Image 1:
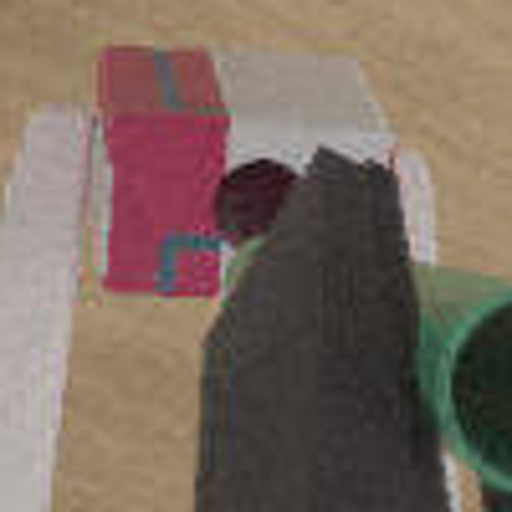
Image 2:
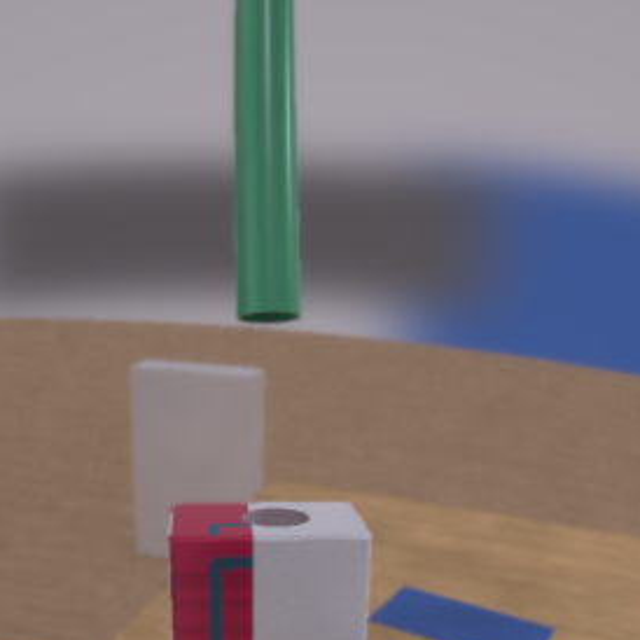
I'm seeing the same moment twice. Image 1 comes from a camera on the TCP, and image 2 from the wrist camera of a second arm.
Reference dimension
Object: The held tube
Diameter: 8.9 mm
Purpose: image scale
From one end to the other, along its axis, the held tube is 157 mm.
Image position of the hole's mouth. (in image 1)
(262, 208)
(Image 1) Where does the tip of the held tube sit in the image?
(272, 284)
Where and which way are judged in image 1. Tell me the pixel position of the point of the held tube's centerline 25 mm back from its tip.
(295, 292)
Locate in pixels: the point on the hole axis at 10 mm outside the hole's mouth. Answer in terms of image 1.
(271, 236)
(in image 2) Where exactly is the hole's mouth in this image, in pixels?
(275, 517)
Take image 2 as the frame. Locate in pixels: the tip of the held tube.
(268, 317)
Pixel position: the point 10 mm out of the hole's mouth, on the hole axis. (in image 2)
(277, 449)
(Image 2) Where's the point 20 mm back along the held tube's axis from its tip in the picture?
(266, 183)
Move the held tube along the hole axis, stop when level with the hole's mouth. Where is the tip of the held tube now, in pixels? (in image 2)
(264, 515)
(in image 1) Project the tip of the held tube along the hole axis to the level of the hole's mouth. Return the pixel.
(247, 200)
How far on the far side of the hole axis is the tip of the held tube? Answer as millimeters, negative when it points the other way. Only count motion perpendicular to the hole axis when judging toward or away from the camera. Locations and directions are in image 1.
-1.2
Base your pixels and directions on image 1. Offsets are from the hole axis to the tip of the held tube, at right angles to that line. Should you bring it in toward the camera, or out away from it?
Out away from it
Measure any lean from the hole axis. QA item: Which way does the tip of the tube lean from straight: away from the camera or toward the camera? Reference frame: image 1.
The tip leans 14° away from the camera.
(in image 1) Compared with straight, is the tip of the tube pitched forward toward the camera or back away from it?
The tip is pitched back away from the camera.
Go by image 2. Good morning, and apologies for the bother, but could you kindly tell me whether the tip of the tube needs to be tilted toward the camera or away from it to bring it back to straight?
Away
